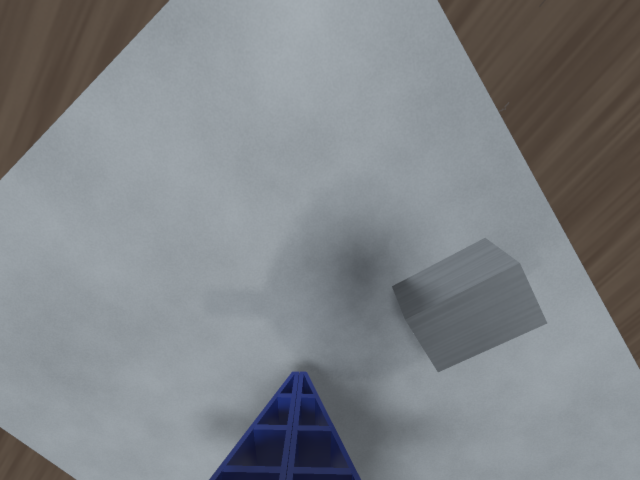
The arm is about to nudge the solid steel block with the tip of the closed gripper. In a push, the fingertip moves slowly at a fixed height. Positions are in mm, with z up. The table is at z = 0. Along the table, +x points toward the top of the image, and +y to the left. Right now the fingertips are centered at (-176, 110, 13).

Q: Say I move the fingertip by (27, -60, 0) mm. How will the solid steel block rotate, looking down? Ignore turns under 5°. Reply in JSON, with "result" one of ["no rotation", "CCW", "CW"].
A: {"result": "CCW"}
